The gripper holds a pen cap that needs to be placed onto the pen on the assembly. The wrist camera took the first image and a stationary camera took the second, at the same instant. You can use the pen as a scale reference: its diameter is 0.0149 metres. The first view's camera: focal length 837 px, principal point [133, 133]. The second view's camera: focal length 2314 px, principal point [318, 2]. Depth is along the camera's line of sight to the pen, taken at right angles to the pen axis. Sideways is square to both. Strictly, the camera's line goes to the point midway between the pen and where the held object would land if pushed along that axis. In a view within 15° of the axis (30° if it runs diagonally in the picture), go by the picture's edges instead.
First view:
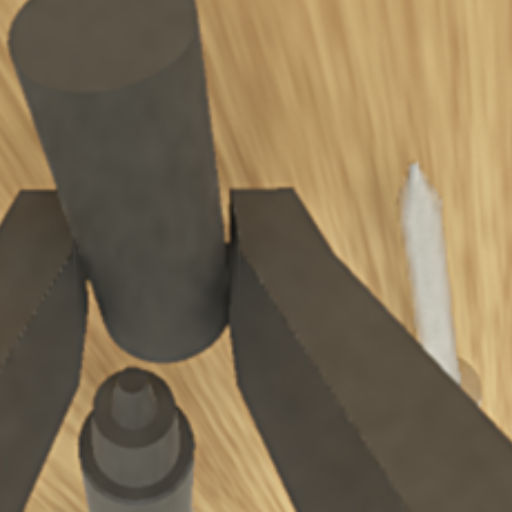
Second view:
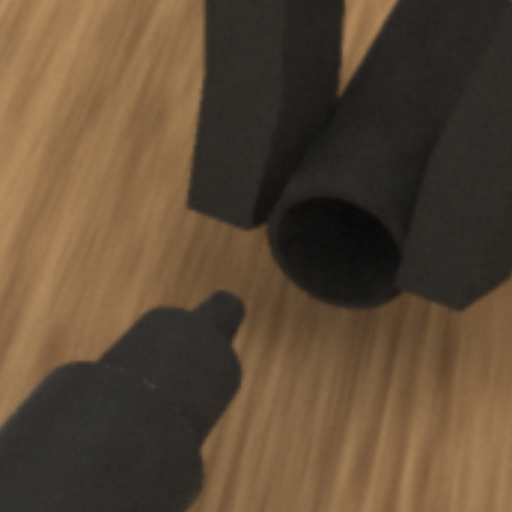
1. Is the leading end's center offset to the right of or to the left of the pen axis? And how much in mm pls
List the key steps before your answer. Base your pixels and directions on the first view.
Leading end at [167, 303], pen at [132, 379]
Gap along the axis ≈ 17.6 mm
Pushed straight on, it lands at [166, 365]
Its miss has a component of 35.2 px to the right
Scale that way ≈ 6.61 px/mm
Offset = 35.2 / 6.61 = 5.3 mm
=> 5.3 mm right
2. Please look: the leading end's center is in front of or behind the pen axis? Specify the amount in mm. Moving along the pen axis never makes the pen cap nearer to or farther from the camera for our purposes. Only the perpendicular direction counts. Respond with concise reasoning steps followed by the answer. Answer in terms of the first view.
The first view: leading end at [167, 303], pen at [132, 379]
The second view: leading end at [338, 250], pen at [228, 306]
Let g be the gap along the axis, d the offset away from the first view's camera, and s the offset to the right in the first view
s ≈ 5.3 mm
In the first view it looks 9.6 mm out along the axis: 0.45 g + 0.89 d - 0.04 s = 9.6
In the second view it looks 13.2 mm out along the axis: 0.74 g - 0.61 d + 0.28 s = 13.2
Solving: g = 17.6 mm, d = 2.1 mm
=> 2.1 mm behind
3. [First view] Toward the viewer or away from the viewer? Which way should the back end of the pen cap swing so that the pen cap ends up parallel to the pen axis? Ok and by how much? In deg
0°
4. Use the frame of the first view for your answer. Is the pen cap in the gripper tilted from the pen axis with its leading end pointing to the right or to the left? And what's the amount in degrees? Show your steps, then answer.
Leading end at [167, 303]
50 mm back along its center line: [101, 24]
If it were straight, that would be at [167, 19]
The difference has a component of 65.9 px to the left
At about 10.72 px/mm, that's 65.9 / 10.72 = 6.1 mm
Its back end leans asin(6.1 / 50) = 7° that way, so its leading end points to the right
=> 7° right
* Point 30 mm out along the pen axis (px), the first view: [125, 267]
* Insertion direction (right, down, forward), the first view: [0.03, 0.68, 0.73]
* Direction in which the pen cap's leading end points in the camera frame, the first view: [0.15, 0.67, 0.73]
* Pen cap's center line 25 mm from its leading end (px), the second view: [403, 130]
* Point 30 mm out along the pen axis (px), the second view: [345, 163]
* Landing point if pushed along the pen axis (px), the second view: [269, 338]
